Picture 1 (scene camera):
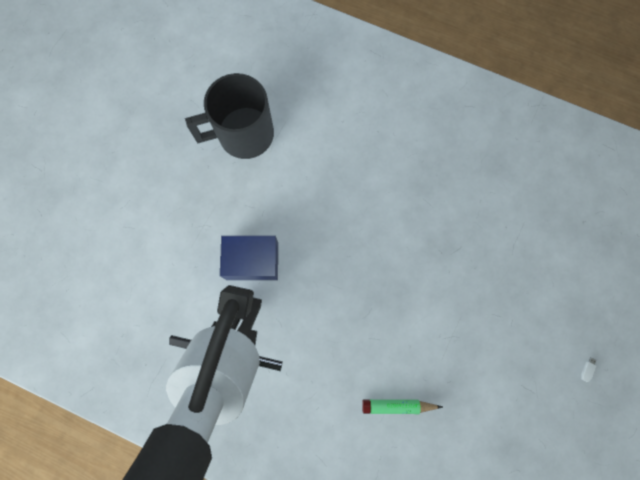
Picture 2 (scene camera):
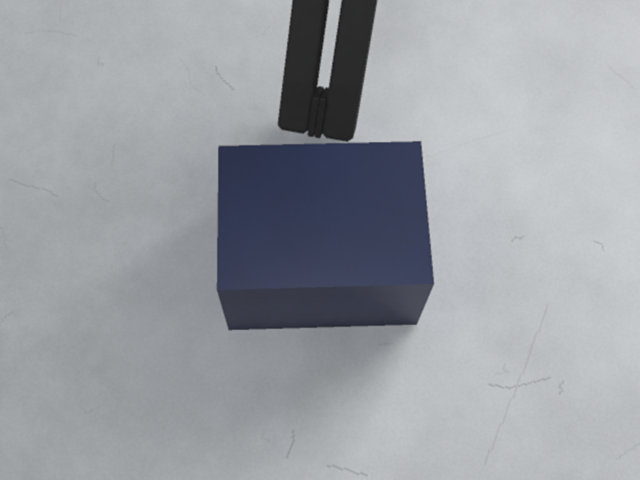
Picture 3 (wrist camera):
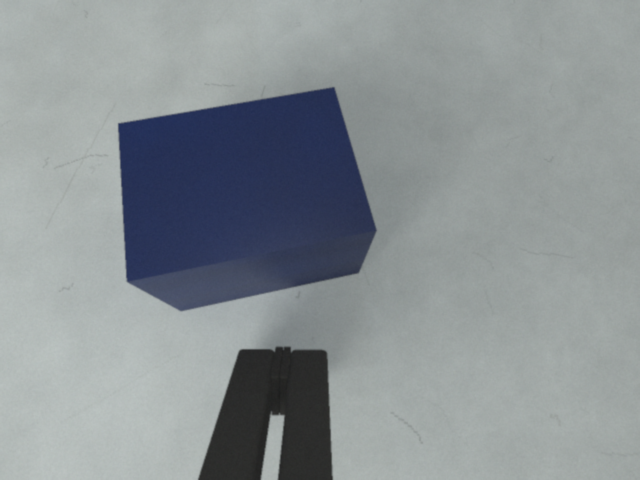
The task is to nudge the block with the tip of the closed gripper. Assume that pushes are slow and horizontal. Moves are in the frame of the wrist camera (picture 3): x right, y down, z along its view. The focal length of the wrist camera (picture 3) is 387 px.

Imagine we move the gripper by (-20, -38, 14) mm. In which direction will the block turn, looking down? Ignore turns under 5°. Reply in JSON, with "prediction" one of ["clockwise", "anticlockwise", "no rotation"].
{"prediction": "clockwise"}

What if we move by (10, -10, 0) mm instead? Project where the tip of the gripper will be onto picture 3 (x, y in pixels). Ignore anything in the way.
(313, 333)

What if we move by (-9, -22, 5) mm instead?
(259, 298)
